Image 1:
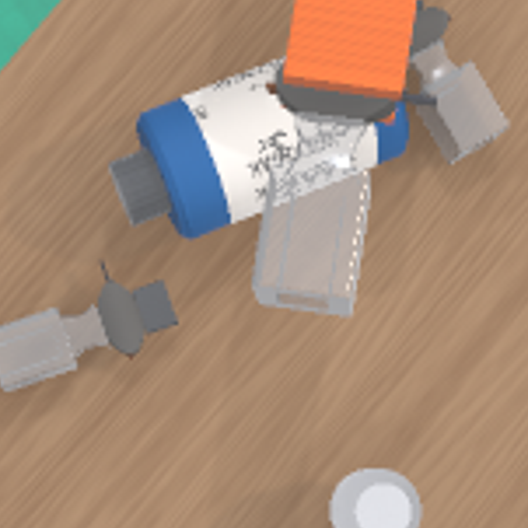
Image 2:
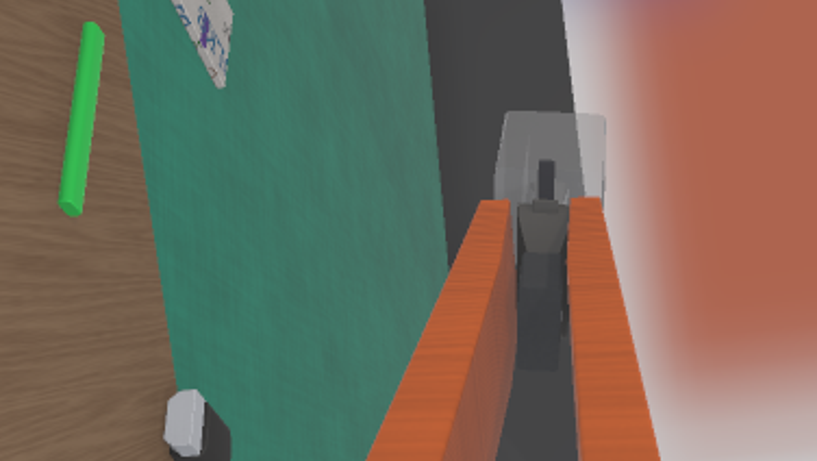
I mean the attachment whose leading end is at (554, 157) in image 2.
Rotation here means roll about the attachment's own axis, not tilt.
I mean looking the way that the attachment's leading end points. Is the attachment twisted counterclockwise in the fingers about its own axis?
No
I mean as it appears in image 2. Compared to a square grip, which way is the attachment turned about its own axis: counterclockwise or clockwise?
Clockwise
